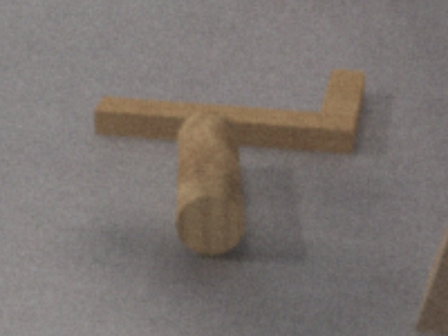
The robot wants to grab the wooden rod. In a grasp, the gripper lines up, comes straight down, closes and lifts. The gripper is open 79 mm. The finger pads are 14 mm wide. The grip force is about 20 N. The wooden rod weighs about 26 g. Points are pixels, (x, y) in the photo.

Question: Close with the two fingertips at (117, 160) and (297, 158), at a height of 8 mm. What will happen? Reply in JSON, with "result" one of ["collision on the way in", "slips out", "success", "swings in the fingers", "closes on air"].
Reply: {"result": "success"}
